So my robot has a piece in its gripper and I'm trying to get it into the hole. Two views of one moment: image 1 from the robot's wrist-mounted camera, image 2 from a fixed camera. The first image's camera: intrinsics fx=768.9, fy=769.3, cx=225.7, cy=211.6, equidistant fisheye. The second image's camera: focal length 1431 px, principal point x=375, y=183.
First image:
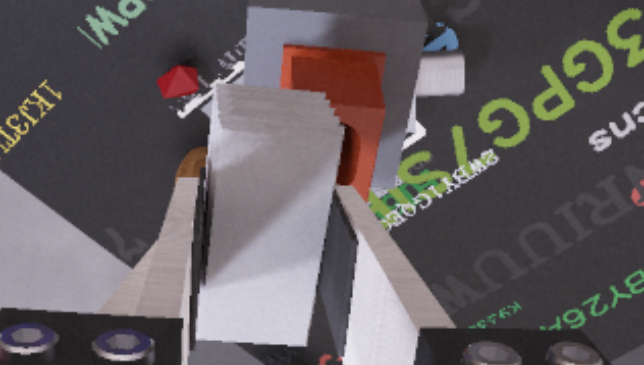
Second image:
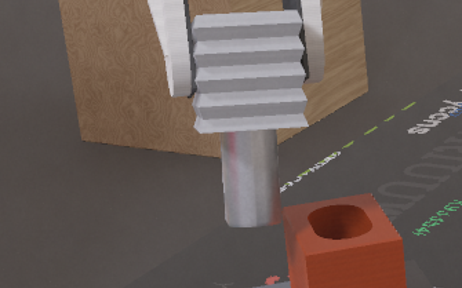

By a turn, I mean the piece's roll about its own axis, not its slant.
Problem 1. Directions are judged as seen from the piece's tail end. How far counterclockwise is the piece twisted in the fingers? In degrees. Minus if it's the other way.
-3
